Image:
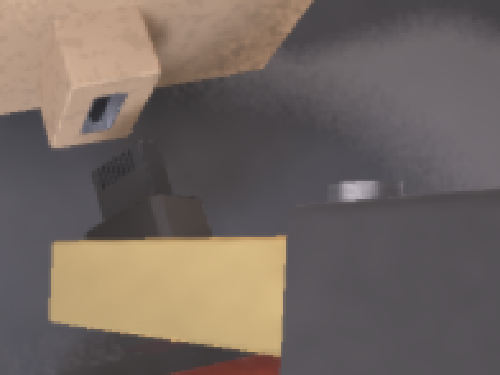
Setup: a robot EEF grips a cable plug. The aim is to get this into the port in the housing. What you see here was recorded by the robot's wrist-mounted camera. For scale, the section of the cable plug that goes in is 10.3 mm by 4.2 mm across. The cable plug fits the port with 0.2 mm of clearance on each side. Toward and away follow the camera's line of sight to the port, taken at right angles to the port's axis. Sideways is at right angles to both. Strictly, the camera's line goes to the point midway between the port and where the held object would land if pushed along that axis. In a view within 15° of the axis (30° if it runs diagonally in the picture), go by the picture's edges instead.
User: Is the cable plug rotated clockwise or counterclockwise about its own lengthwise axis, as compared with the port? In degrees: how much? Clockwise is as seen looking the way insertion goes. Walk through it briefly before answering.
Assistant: Across its leading end, its midline runs from (99, 173) to (148, 140)
Matched to the port, that would run from (114, 173) to (132, 141)
So it's rolled about 28° clockwise
=> Clockwise, 28 degrees
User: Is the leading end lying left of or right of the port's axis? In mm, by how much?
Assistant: Right, 1.0 mm
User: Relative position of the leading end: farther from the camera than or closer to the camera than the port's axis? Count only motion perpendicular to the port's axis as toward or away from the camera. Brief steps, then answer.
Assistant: Leading end at (123, 157), port at (102, 113)
Gap along the axis ≈ 10.9 mm
Pushed straight in, it lands at (105, 99)
Its miss has a component of 12.6 px closer to the camera
Scale that way ≈ 2.91 px/mm
Offset = 12.6 / 2.91 = 4.3 mm
=> Closer
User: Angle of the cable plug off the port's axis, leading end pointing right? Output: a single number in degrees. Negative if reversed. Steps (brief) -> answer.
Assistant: Leading end at (123, 157)
20 mm back along its center line: (156, 277)
If it were straight, that would be at (159, 276)
The difference has a component of 3.3 px left
At about 7.79 px/mm, that's 3.3 / 7.79 = 0.4 mm
Its tail end leans asin(0.4 / 20) = 1° that way, so its leading end points right
=> 1
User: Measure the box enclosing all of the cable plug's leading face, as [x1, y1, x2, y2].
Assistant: [88, 139, 160, 174]
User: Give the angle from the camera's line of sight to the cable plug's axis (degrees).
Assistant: 65 degrees
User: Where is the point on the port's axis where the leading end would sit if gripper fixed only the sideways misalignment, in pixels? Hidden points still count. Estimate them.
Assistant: (119, 170)
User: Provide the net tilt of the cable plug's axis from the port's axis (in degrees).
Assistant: 1 degree
